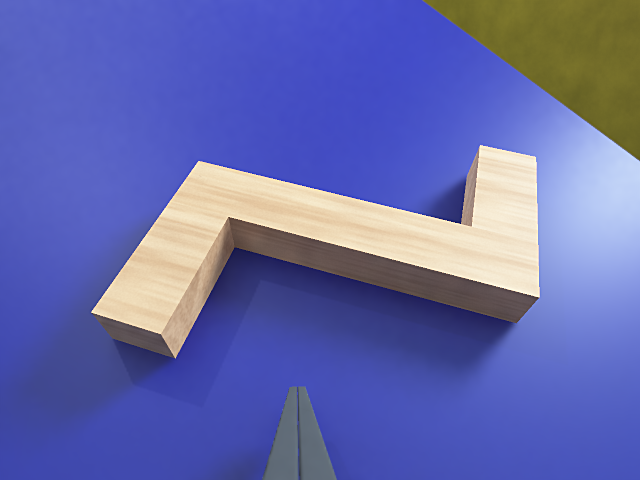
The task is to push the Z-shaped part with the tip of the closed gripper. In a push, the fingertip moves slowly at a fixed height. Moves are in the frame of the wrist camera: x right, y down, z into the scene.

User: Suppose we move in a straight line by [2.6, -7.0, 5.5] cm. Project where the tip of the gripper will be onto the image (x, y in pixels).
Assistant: [356, 215]

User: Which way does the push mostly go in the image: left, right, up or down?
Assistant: up

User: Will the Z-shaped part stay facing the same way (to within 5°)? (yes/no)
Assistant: yes
